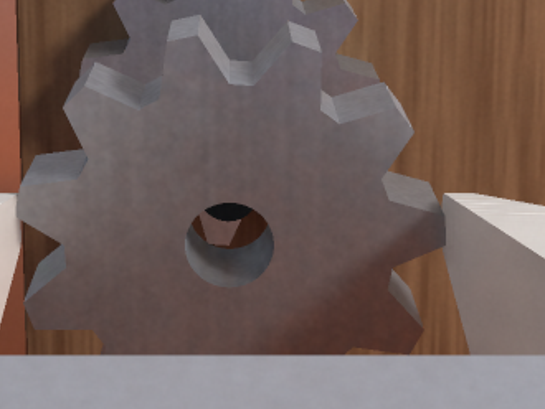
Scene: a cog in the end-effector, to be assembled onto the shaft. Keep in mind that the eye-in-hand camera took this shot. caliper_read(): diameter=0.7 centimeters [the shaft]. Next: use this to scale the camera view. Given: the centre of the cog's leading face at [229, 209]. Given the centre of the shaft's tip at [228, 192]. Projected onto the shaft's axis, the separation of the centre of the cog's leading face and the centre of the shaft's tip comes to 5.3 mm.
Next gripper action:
It's lined up and straight, so guide it straight on.

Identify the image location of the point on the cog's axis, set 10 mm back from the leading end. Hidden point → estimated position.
[229, 240]

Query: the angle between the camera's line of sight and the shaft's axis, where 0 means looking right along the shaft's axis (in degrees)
18 degrees

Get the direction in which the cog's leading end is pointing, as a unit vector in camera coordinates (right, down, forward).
[0.00, -0.18, 0.98]

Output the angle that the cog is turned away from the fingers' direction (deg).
0 degrees

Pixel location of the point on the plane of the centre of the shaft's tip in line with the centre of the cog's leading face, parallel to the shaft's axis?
[229, 194]
